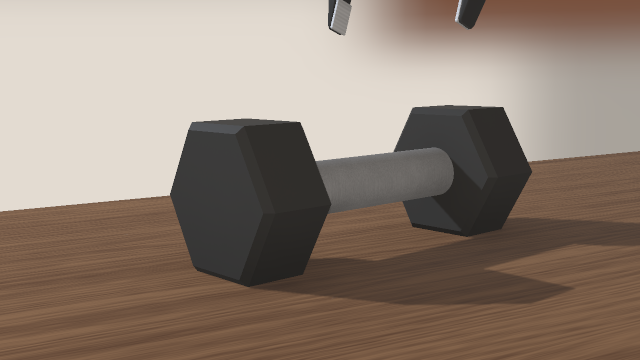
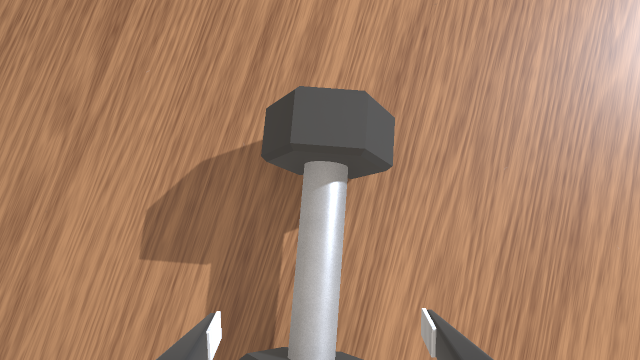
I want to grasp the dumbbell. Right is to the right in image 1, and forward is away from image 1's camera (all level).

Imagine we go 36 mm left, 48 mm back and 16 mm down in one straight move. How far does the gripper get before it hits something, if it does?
All the way
